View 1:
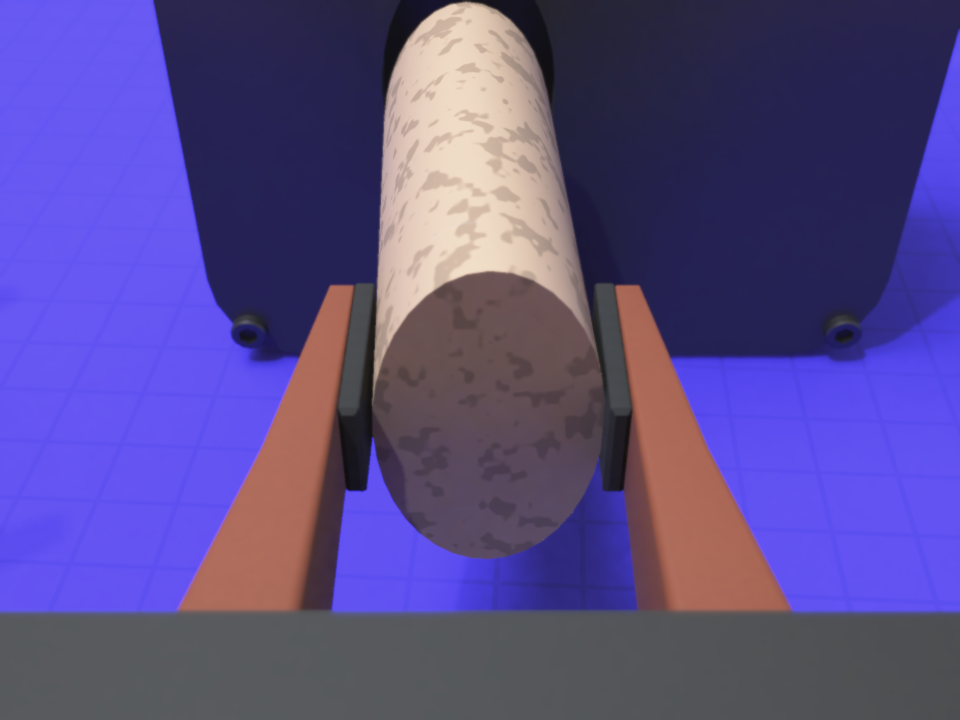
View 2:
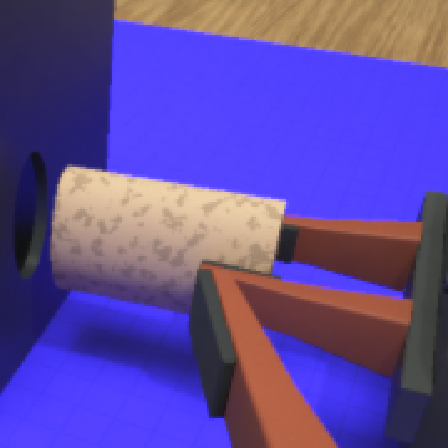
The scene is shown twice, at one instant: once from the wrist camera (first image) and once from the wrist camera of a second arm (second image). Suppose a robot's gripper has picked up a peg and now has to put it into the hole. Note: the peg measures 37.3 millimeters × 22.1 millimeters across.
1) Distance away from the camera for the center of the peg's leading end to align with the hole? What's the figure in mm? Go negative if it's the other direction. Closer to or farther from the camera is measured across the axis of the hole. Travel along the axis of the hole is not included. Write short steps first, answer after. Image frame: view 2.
View 2: tip at (64, 229), hole at (31, 217)
View 1: tip at (467, 137), hole at (468, 92)
Let g be the gap along the axis, d the offset away from view 2's camera, and s the offset downward in view 2
s ≈ 1.1 mm
In view 2 it looks 9.8 mm out along the axis: 0.94 g + 0.35 d = 9.8
In view 1 it looks 0.0 mm across the axis (right is positive): 0.85 d - 0.52 s = 0.0
Solving: g = 10.2 mm, d = 0.7 mm
So: -0.7

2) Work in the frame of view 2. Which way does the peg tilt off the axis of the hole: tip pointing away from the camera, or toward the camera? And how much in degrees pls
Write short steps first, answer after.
If it were straight, the peg would be seen about 72° from end-on
It's seen about 74° from end-on
Its back end leans 74 - 72 = 2° away from the camera, so its tip points toward the camera
So: toward, 2°

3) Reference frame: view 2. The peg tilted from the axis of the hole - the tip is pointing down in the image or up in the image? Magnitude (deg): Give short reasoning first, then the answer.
Tip at (64, 229)
50 mm back along its center line: (246, 262)
If it were straight, that would be at (244, 268)
The difference has a component of 5.4 px up in the image
At about 3.89 px/mm, that's 5.4 / 3.89 = 1.4 mm
Its back end leans asin(1.4 / 50) = 2° that way, so its tip points down in the image
So: down, 2°

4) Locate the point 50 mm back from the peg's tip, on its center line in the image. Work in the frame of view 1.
(485, 384)

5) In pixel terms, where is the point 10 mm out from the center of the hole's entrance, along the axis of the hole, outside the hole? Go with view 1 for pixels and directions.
(467, 127)

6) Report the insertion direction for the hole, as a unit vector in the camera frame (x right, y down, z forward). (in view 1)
[0.00, -0.64, 0.77]

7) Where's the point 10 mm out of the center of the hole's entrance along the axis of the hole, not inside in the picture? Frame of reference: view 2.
(64, 224)

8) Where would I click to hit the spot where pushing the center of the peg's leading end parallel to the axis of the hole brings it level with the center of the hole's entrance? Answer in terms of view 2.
(31, 221)

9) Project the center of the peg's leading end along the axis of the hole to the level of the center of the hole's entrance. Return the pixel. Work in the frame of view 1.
(468, 101)

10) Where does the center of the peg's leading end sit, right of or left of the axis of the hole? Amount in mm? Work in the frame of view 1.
0.0 mm
